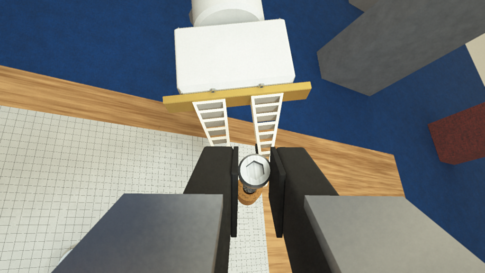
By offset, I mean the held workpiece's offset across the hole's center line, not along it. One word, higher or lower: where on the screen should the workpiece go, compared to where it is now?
higher

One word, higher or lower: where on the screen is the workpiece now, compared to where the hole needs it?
lower

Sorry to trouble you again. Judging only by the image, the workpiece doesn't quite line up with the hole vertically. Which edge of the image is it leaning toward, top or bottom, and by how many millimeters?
Bottom, 1.3 mm
